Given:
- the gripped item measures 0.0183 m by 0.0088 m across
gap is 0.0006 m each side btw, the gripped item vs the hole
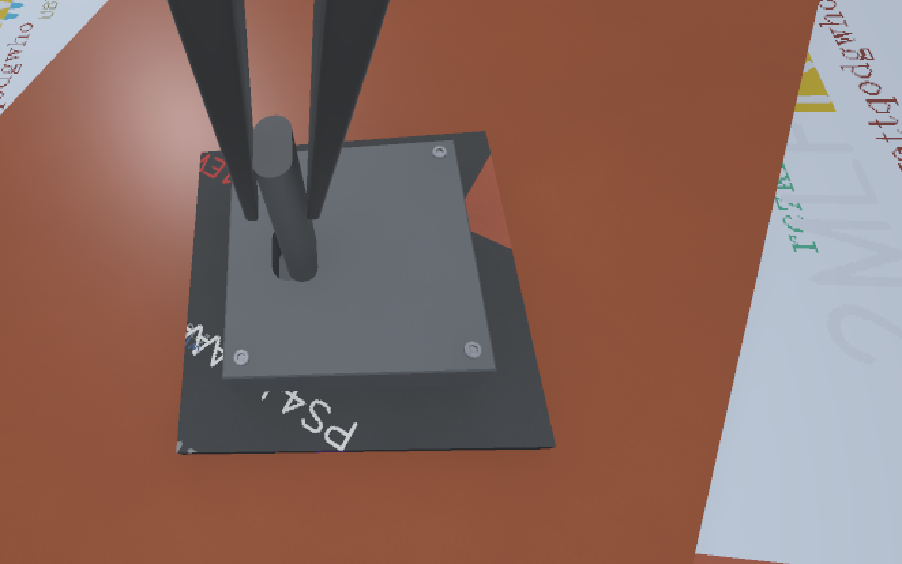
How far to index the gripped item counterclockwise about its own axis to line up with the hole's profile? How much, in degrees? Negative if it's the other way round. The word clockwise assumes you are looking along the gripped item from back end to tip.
-1.1

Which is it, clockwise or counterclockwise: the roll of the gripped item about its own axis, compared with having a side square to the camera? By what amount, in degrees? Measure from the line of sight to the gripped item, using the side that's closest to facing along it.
11.5° clockwise

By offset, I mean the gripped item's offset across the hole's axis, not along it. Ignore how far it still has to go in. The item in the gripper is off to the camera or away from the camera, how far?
To the camera, 3 mm.

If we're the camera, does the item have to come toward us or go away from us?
away from us

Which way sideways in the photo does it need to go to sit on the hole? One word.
left

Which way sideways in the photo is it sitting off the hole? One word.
right

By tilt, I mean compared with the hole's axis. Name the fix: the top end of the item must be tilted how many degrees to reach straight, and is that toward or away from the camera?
5.0 degrees toward the camera

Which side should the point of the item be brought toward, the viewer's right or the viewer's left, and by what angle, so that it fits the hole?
The viewer's left, 2.3°

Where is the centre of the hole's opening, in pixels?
(288, 251)

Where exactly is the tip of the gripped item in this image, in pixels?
(302, 254)

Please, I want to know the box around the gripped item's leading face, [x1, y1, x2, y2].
[287, 229, 317, 281]

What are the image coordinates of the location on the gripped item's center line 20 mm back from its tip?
(292, 217)

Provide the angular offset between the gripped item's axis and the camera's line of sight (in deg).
31.2

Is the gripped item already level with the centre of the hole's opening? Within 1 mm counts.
Yes

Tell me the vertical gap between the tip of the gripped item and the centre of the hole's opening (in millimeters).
1

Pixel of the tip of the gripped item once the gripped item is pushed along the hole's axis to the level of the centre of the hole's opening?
(302, 256)

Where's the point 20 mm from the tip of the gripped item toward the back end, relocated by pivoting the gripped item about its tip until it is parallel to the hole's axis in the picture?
(296, 222)
